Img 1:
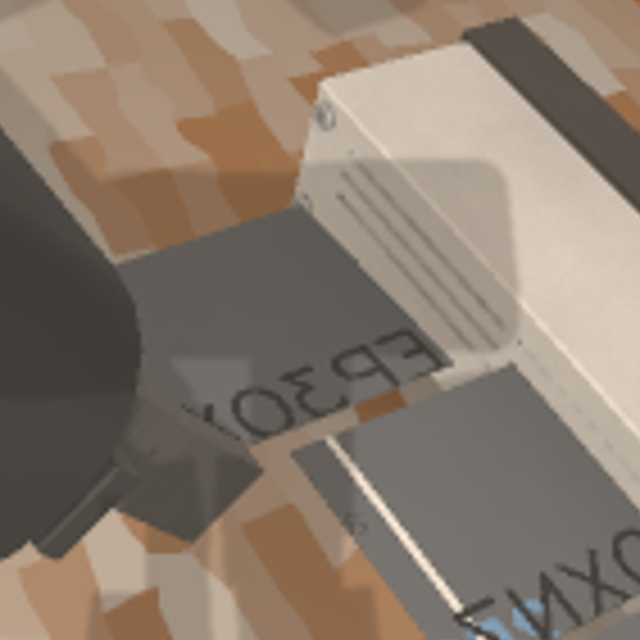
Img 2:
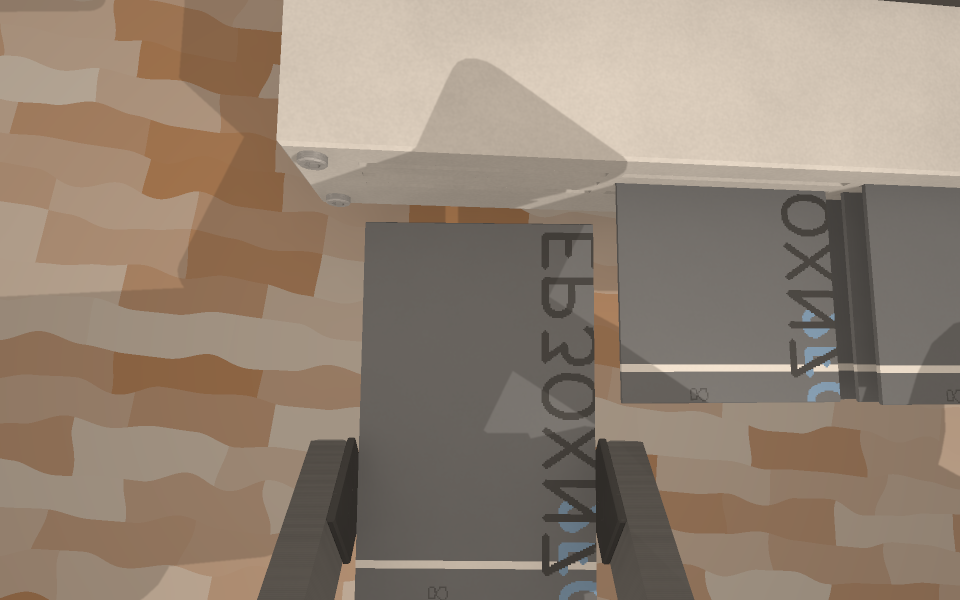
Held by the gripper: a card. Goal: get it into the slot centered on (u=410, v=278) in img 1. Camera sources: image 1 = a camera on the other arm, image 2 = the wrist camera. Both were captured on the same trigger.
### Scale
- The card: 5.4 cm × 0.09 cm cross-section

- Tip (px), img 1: (374, 280)
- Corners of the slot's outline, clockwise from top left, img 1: (339, 190), (490, 365), (487, 372), (337, 197)
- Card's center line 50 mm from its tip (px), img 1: (159, 357)
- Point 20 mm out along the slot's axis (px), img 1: (331, 305)
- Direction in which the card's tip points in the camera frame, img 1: [0.88, -0.28, 0.39]
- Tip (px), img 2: (479, 223)
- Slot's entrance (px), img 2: (480, 187)
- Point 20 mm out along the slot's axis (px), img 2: (480, 268)
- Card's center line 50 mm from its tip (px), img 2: (477, 437)
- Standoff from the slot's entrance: 9.6 mm
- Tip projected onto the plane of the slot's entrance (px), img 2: (479, 184)
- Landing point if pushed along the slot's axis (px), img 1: (411, 267)
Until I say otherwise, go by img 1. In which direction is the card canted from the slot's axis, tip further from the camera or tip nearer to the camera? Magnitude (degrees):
Nearer, 1.2°
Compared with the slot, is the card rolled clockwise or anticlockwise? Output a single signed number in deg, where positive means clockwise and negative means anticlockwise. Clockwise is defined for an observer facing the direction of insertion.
-5.3
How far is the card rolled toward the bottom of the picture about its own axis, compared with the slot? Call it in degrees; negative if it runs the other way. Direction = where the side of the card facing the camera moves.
-5.3
